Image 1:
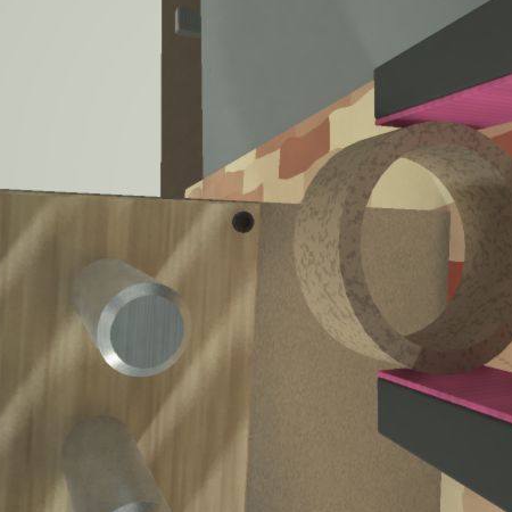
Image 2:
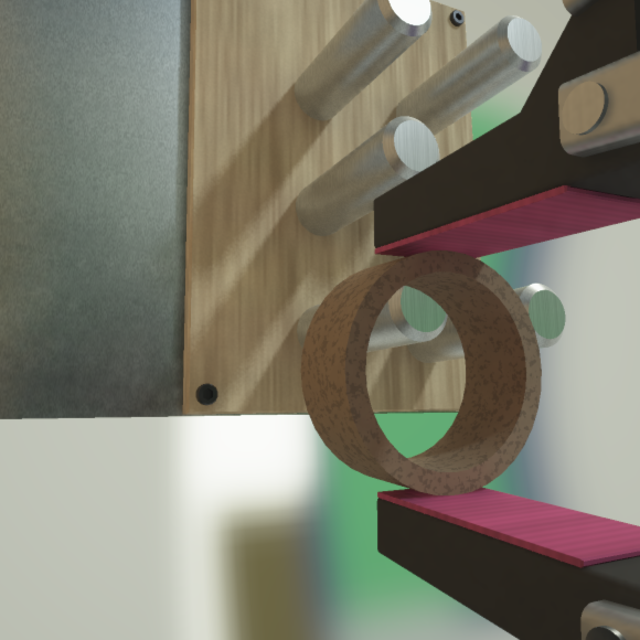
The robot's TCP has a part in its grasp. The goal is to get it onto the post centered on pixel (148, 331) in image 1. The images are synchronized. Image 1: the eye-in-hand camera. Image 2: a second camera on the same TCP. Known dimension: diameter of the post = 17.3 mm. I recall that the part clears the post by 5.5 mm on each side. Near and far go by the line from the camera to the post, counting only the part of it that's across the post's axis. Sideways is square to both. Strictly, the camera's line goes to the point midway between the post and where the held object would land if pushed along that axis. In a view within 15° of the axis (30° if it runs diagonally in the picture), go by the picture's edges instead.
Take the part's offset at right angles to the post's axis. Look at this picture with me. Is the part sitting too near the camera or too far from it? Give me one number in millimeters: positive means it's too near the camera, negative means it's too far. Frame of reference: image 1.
-22.6 mm
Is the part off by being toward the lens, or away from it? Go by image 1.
Away from the lens, 22.6 mm.
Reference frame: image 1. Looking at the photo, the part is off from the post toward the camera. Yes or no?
No
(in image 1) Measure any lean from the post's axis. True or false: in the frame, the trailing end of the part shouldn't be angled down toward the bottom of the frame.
False
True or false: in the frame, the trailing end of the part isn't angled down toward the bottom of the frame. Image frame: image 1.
True
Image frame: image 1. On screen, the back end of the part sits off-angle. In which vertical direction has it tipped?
Up
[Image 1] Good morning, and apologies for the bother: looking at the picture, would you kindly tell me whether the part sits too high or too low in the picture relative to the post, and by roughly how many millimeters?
Too high, by 27.6 mm
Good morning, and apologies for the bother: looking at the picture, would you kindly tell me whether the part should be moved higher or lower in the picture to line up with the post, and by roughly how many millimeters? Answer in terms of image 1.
Lower, by 27.6 mm
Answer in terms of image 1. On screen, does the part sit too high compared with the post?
Yes
